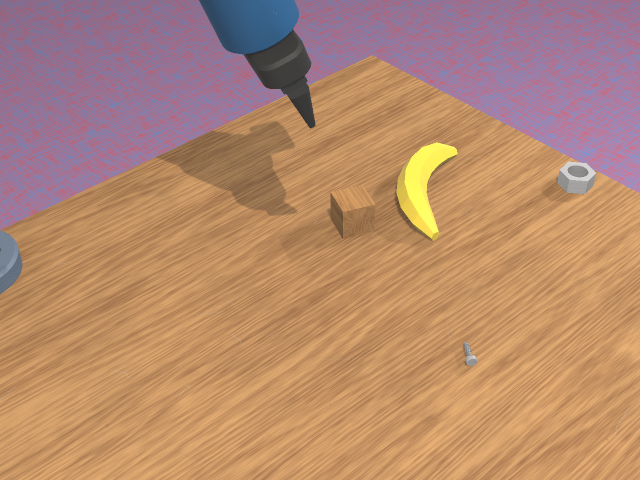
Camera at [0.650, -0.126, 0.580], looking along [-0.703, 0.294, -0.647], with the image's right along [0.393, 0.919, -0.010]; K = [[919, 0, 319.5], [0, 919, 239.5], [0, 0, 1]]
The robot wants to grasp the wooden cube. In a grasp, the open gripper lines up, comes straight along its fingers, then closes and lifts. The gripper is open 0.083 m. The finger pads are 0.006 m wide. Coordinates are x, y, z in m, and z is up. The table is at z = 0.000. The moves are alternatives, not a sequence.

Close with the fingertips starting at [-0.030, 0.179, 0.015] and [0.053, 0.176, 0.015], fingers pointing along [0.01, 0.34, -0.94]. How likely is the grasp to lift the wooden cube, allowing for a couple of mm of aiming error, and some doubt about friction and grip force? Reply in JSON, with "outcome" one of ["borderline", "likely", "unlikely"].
{"outcome": "likely"}

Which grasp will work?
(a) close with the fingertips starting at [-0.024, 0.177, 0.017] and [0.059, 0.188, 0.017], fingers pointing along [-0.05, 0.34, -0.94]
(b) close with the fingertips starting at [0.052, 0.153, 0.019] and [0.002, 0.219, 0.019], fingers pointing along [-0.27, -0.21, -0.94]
(a)

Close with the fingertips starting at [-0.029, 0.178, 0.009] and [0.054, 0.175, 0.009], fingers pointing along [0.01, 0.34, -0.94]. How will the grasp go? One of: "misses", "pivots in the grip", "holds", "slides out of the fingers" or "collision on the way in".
holds

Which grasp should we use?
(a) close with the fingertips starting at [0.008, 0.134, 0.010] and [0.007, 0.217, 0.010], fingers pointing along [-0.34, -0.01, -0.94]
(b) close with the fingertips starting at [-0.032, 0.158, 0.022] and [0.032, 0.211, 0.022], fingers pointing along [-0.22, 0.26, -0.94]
(a)

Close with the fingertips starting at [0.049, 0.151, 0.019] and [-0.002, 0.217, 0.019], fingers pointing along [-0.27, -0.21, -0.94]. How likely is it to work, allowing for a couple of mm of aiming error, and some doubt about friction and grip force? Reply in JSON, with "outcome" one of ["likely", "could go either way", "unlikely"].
{"outcome": "unlikely"}

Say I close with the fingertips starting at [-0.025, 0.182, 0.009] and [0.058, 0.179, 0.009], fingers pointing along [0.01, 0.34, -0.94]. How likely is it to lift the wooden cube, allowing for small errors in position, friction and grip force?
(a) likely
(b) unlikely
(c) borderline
a

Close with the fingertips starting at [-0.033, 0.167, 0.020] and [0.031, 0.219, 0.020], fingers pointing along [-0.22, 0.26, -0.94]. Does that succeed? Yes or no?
No

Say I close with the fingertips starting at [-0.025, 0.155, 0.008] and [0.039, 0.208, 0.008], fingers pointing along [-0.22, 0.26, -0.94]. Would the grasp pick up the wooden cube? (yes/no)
yes
